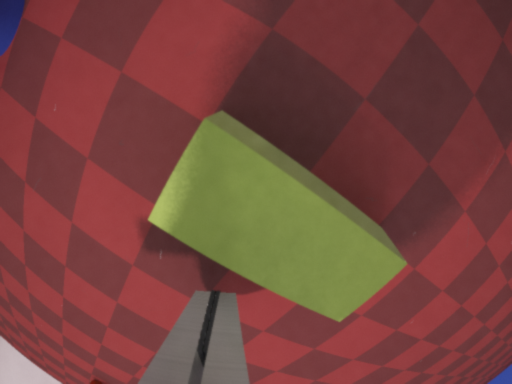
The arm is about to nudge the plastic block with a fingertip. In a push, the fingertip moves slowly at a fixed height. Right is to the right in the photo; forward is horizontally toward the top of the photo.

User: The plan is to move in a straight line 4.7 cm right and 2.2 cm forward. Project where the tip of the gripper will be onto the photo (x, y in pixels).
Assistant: [328, 265]

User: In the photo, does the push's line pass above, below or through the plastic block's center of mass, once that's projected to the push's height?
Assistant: Below it

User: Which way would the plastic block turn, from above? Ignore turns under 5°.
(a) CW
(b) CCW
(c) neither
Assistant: b

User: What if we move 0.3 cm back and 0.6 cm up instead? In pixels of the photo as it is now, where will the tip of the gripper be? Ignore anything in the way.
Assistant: [216, 315]

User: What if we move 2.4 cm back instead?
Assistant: [222, 330]
